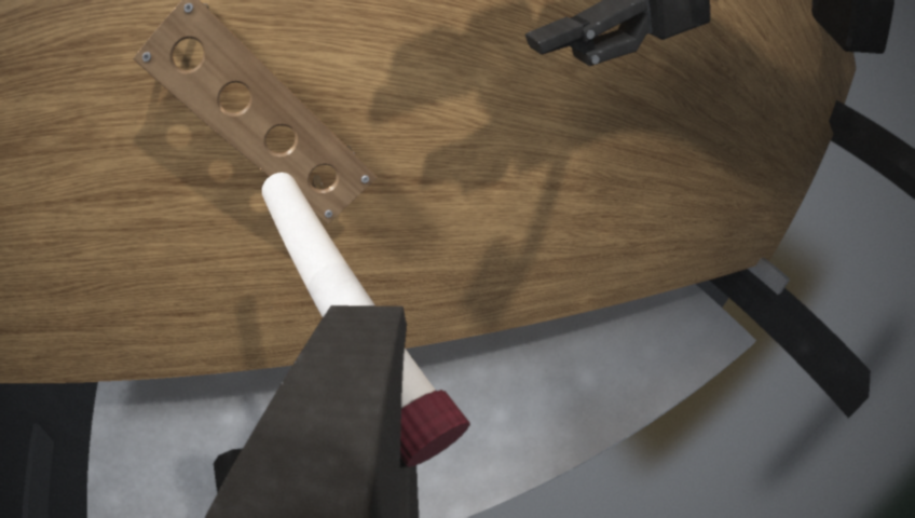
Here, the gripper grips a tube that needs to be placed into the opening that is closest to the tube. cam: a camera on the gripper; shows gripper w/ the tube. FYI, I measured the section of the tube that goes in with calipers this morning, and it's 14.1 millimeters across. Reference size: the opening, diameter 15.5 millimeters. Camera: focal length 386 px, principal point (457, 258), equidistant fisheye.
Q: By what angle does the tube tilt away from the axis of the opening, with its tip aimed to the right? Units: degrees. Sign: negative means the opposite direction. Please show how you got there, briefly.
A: Tip at (278, 187)
50 mm back along its center line: (323, 269)
If it were straight, that would be at (289, 262)
The difference has a component of 31.9 px to the right
At about 3.3 px/mm, that's 31.9 / 3.3 = 9.7 mm
Its rear end leans asin(9.7 / 50) = 11° that way, so its tip points to the left
=> -11
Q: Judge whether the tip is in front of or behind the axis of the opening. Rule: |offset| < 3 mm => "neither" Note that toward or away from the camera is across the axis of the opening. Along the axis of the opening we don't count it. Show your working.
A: Tip at (278, 187), opening at (280, 140)
Gap along the axis ≈ 53.3 mm
Pushed straight in, it lands at (273, 143)
Its miss has a component of 1.5 px away from the viewer
Scale that way ≈ 1.82 px/mm
Offset = 1.5 / 1.82 = 0.8 mm
=> neither
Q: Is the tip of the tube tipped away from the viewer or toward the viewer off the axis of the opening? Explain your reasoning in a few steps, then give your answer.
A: If it were straight, the tube would be seen about 26° from end-on
It's seen about 34° from end-on
Its rear end leans 34 - 26 = 8° away from the viewer, so its tip points toward the viewer
=> toward
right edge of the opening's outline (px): (295, 138)
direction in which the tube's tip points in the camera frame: [-0.59, -0.62, 0.52]
